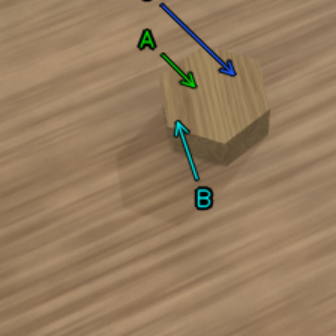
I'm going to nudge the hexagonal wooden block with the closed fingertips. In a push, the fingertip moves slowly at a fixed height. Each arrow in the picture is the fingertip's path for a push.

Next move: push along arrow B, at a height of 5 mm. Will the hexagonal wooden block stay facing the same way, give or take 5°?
No

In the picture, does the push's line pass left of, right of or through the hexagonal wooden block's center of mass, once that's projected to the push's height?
Left of it

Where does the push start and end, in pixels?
From [197, 179] to [177, 122]
